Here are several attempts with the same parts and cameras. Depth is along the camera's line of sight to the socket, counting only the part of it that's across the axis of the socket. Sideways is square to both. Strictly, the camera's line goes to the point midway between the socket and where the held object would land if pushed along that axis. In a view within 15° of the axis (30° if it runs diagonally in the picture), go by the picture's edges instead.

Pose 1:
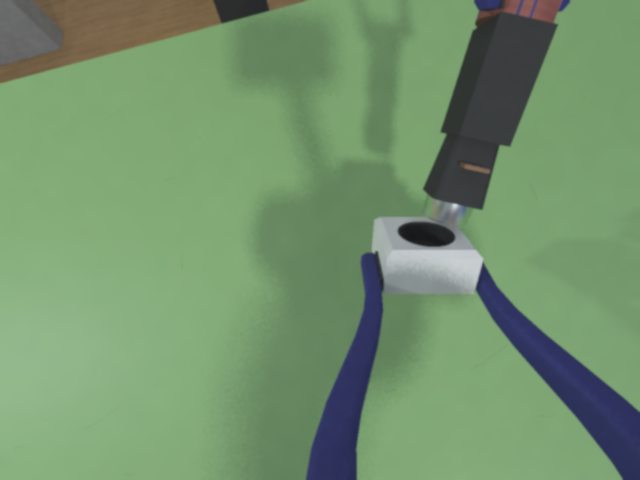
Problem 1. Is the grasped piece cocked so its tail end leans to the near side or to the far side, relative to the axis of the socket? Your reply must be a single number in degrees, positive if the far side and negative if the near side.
11.8

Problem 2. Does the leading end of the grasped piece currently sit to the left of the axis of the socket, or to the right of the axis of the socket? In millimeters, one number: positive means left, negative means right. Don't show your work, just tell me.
-5.0

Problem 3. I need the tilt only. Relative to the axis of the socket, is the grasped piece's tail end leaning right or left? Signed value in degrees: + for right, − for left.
8.4
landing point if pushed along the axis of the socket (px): x=441, y=229

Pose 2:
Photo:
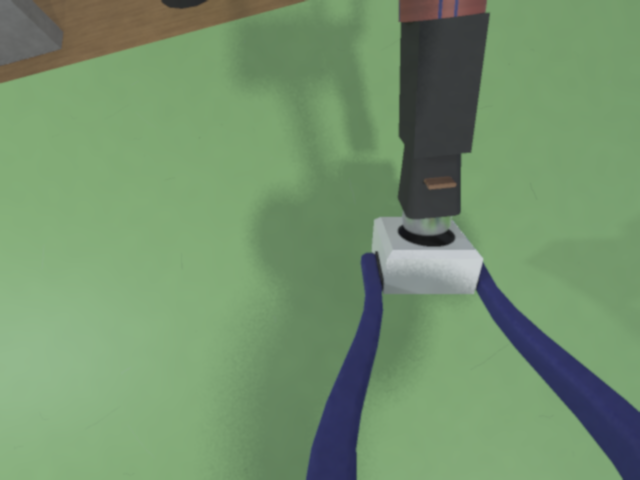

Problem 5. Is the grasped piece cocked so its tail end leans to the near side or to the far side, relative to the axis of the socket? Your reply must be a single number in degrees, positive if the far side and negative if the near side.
-5.8

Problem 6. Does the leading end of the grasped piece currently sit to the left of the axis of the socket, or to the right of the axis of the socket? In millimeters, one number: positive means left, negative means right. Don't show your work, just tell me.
0.5

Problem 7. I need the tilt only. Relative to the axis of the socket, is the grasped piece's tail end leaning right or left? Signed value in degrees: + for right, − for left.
-4.4
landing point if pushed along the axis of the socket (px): x=424, y=233

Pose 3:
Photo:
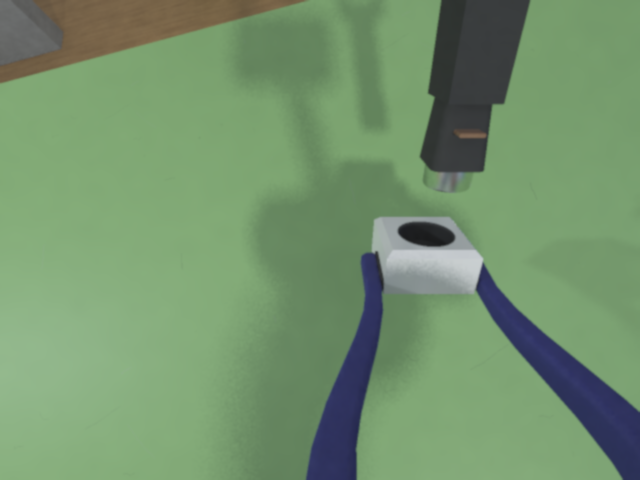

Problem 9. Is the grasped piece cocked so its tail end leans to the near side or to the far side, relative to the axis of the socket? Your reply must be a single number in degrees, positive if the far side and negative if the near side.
-2.1

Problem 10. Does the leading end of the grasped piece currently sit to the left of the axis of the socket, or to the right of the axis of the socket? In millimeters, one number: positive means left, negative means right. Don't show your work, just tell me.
-3.8

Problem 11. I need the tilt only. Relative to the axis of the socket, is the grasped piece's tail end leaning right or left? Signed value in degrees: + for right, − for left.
0.5
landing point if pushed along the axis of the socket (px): x=438, y=224

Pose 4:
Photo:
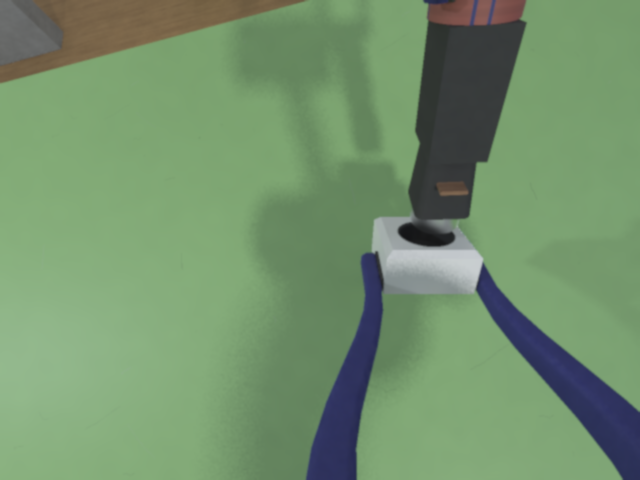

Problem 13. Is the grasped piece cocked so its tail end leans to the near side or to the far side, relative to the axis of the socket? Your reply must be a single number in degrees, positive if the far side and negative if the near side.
-13.2

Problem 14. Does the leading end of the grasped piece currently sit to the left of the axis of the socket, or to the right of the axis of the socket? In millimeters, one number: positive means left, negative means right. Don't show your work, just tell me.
-1.9
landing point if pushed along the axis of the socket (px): x=431, y=232

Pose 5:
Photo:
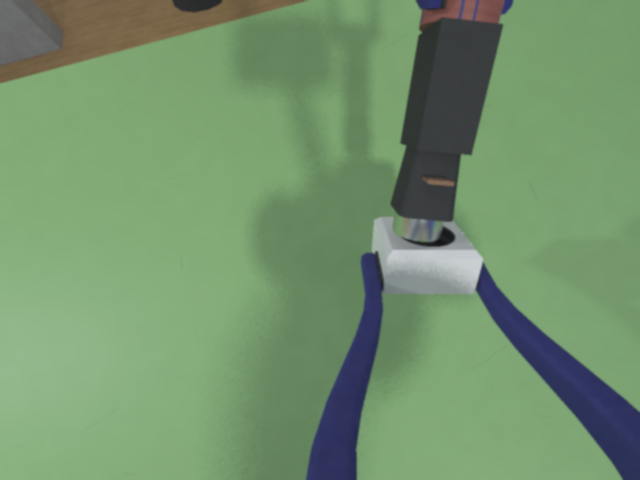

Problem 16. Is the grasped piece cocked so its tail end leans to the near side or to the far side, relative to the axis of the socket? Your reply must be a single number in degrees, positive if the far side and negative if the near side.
9.4

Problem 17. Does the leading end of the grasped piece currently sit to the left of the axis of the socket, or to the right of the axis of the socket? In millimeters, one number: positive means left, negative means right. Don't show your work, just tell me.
3.4

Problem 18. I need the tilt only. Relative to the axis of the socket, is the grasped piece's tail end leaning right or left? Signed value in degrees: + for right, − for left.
2.6
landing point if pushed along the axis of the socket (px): x=414, y=238
